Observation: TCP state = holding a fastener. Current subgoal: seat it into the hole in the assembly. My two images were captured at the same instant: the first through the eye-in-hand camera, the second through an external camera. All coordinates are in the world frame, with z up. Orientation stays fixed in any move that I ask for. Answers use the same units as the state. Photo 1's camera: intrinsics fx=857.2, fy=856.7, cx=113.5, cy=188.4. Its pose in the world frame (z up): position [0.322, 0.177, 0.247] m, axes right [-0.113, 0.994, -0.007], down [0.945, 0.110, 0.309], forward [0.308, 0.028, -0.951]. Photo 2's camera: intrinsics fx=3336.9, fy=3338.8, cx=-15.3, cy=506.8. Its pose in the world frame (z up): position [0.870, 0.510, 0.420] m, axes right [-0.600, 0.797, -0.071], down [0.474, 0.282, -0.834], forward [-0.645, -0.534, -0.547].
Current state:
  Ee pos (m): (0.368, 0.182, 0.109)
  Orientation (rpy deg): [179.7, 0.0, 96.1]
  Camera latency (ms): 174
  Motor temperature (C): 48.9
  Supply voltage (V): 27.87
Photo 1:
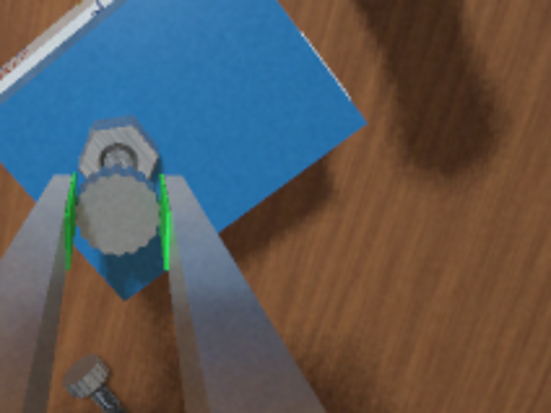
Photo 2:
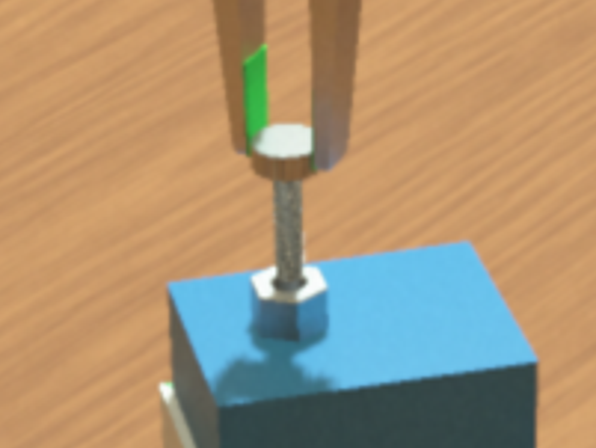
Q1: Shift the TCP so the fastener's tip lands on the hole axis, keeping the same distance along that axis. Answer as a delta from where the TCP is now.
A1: (0.000, 0.000, 0.000)
